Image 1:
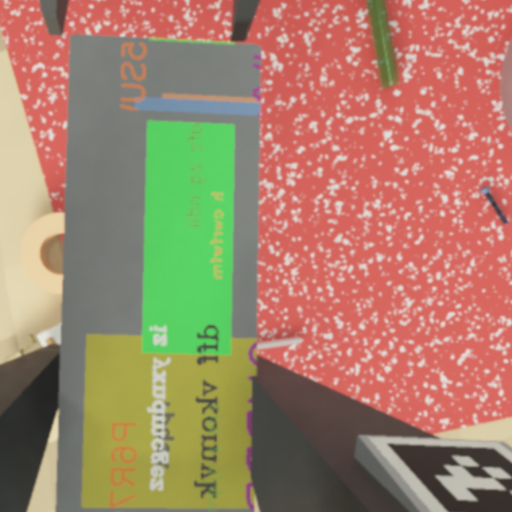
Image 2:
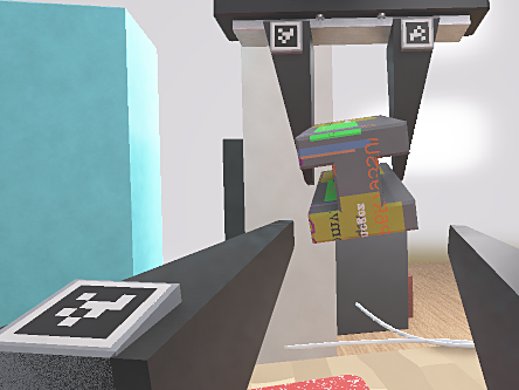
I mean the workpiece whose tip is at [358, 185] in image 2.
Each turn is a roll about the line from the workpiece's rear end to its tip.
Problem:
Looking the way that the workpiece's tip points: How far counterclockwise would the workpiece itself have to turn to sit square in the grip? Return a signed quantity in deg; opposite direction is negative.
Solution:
7
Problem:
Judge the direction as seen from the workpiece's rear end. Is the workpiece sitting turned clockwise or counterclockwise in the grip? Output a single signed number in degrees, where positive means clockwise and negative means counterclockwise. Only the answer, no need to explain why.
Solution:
7
